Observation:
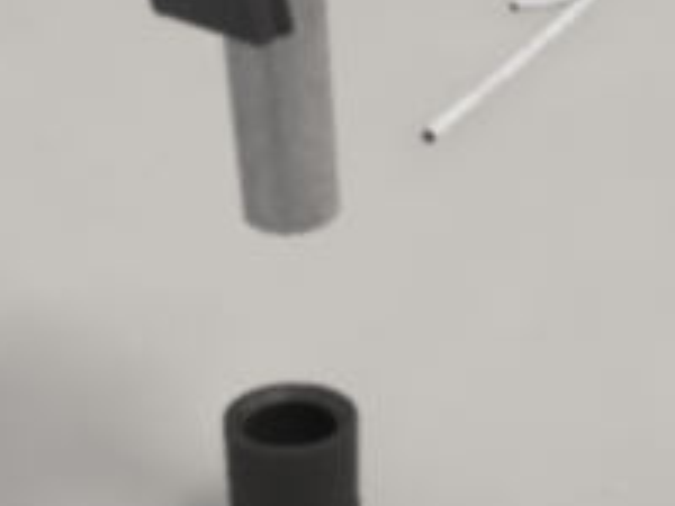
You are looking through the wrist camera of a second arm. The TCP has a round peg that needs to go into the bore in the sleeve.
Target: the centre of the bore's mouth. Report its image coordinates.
[290, 416]
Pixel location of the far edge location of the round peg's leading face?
[290, 198]
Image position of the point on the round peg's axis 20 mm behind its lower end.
[278, 66]
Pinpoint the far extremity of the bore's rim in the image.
[289, 392]
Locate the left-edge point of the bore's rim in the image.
[242, 418]
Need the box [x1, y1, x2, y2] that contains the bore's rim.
[243, 392, 337, 442]
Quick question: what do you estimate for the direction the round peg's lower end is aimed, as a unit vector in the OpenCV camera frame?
[0.07, 0.85, 0.53]
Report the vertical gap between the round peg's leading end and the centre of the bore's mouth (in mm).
32.0 mm
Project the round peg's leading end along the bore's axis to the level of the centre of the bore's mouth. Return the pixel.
[301, 424]
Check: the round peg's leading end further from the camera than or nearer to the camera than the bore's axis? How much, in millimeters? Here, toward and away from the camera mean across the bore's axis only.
nearer, 2.4 mm
